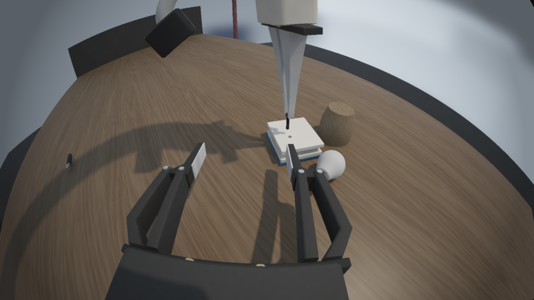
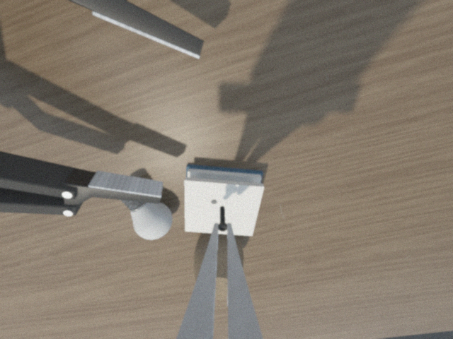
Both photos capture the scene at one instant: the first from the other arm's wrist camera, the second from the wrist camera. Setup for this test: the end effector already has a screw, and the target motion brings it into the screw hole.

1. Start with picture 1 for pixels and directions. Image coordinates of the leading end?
(287, 128)
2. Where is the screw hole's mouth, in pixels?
(289, 136)
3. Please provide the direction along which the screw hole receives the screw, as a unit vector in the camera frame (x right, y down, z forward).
[0.00, 0.73, 0.68]
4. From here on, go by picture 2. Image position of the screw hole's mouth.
(214, 201)
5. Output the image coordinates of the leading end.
(222, 207)
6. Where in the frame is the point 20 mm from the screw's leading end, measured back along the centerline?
(222, 227)
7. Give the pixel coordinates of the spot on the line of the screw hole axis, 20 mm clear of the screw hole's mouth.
(212, 220)
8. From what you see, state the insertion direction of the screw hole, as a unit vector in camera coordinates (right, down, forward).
[0.00, -0.51, 0.86]
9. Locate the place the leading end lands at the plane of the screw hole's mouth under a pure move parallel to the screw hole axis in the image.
(222, 201)
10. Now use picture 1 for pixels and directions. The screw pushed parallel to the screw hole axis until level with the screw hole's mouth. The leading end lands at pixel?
(287, 133)
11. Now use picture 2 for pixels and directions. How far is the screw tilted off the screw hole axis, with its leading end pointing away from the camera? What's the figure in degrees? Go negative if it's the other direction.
2
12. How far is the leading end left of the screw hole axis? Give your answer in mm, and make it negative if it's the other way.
-7
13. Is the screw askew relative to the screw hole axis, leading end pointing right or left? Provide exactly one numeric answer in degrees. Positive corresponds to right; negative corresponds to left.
-2
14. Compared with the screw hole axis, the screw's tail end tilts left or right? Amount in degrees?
Right, 2 degrees
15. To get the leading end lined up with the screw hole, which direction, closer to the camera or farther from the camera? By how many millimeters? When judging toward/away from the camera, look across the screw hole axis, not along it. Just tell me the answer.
Farther, 1 mm
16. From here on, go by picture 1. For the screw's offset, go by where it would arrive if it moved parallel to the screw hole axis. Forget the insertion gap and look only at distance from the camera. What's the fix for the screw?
Move it toward the camera.
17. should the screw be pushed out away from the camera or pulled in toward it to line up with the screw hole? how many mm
pulled in toward the camera, 5 mm
